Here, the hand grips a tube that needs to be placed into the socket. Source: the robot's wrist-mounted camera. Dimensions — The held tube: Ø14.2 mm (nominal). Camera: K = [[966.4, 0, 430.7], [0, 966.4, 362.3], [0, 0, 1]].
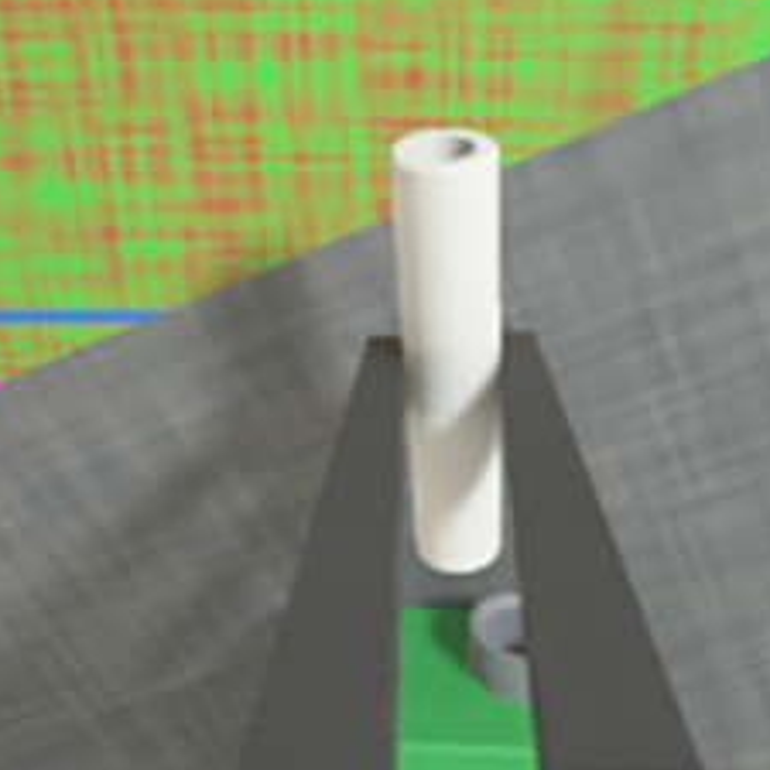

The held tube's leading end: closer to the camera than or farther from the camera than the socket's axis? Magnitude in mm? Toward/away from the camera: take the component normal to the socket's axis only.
Closer, 8 mm

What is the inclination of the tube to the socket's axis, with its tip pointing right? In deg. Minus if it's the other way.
4.6

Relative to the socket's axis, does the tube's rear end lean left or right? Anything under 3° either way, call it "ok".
Left

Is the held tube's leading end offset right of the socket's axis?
No

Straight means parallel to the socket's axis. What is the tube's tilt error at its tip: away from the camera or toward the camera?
The tip is off by 11.0° away from the camera.

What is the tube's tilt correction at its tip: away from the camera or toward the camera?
The tip needs 11.0° toward the camera.
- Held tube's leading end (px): [458, 541]
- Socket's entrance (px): [523, 624]
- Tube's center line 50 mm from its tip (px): [448, 288]
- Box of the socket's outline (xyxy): [485, 600, 562, 651]
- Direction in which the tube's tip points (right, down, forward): [0.04, 0.83, 0.56]
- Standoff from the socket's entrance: 22 mm
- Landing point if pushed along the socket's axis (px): [449, 645]
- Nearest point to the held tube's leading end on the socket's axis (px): [536, 523]
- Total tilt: 11.9°
